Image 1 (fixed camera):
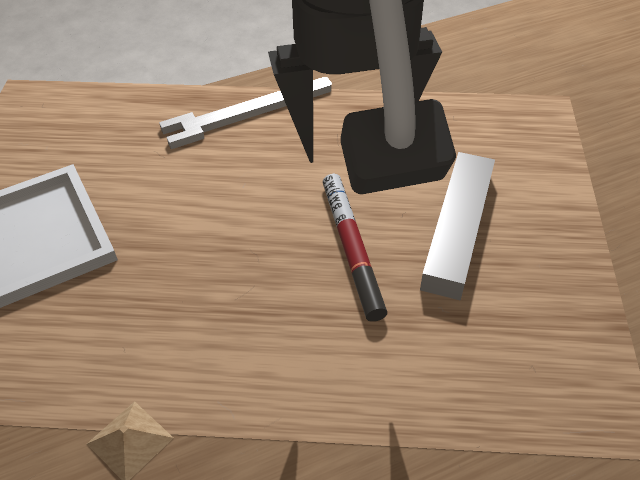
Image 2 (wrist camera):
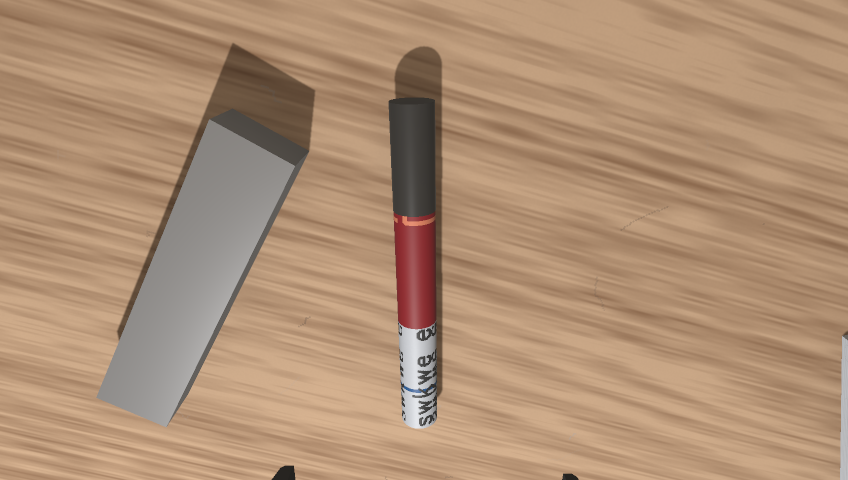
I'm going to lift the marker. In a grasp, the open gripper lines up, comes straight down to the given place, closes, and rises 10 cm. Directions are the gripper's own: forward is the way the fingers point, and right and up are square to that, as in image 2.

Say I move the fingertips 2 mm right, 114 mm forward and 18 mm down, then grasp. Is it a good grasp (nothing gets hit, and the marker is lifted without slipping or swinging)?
Yes.

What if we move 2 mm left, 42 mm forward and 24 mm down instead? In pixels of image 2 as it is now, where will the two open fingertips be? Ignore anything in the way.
(332, 414) and (512, 419)
